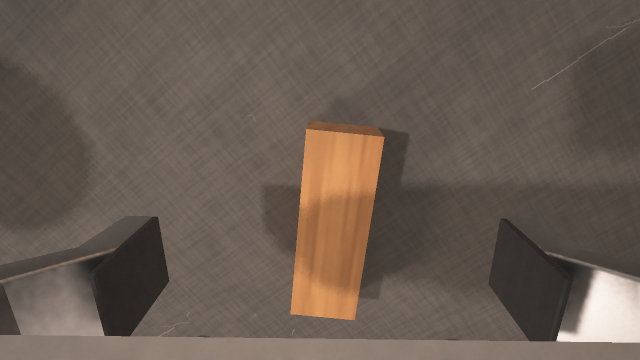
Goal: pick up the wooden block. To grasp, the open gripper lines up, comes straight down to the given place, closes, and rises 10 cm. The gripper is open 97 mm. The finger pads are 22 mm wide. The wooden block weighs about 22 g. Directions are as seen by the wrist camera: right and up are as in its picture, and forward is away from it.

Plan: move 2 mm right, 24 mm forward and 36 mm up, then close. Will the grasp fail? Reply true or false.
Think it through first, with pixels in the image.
Open fingertips: [199, 138] and [465, 138]
Their height above the table: 11 mm
Way in: clear.
The fingers overlap it by 7 mm from their tips.
Width at the pads: 27 mm
Once gripped, the pads press on it head-on.
Weight: about 22 g
Center of mass: [332, 223], 34 mm horizontally from the middle of where it's gripped
The pads can hold that.
Answer: false

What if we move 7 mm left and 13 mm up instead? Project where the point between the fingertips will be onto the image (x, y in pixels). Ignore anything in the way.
[304, 206]

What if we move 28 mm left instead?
[233, 250]

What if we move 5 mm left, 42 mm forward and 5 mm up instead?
[312, 218]

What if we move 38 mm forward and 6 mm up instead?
[325, 217]

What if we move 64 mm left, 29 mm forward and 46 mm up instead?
[157, 114]

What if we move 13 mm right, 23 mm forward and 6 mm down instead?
[361, 254]

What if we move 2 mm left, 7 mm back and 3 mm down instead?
[322, 265]
